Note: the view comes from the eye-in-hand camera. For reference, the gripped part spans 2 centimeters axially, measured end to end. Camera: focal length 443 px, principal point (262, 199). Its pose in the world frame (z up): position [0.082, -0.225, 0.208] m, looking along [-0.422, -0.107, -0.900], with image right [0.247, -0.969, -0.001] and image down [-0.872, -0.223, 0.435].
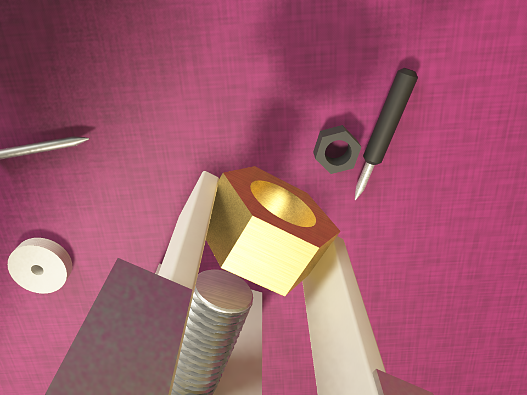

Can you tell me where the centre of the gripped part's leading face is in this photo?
(254, 249)

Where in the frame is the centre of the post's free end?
(224, 288)

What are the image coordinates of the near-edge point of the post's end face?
(216, 306)

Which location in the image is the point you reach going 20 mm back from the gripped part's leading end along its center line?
(283, 203)

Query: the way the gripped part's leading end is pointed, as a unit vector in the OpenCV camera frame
[-0.48, 0.79, 0.38]

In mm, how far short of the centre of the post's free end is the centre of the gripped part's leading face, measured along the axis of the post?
21.1 mm

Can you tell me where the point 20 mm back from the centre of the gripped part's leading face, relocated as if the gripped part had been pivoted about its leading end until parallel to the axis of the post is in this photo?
(273, 200)

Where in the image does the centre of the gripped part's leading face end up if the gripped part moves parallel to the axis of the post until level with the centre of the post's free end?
(235, 295)

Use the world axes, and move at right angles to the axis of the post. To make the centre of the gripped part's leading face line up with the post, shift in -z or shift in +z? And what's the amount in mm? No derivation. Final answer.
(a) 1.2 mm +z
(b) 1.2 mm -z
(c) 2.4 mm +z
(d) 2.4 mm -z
d

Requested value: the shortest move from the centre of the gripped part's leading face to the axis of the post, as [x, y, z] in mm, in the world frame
[0.4, 4.5, -2.4]

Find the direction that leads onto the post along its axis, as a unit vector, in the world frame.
[-1.00, 0.09, 0.00]

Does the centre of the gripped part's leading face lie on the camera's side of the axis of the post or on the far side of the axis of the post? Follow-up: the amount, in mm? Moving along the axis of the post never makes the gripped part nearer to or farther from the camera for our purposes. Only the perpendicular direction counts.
camera's side, 1.6 mm

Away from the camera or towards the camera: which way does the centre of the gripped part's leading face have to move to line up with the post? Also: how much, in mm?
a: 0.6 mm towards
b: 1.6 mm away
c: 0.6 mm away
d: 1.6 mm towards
b

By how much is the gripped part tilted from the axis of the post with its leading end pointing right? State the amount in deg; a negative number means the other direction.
-9

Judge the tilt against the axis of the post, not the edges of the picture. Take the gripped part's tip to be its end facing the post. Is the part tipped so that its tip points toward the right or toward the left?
Its tip points toward the left.

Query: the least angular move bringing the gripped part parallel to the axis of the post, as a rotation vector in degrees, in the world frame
[0, 0, 9]

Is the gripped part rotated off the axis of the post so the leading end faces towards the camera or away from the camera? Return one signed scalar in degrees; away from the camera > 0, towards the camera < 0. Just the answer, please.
-2

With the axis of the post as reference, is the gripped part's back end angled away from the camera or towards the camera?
away
